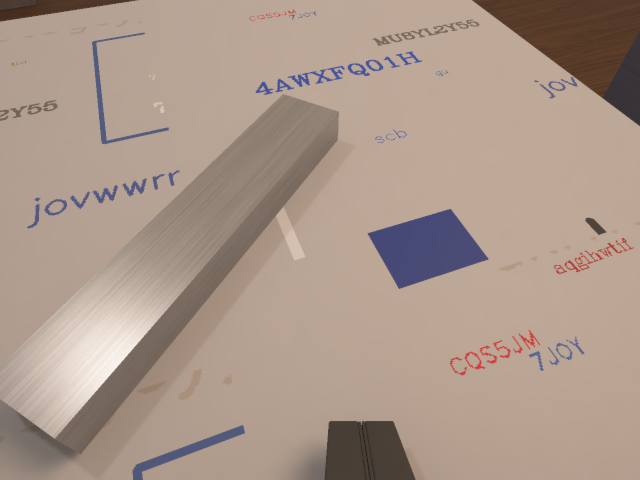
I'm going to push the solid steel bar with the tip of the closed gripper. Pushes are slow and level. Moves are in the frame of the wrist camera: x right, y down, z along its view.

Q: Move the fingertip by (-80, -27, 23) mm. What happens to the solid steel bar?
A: It slides, and turns clockwise by about 20° (seen from above).

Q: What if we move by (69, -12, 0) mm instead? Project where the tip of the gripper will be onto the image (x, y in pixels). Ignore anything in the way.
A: (628, 394)
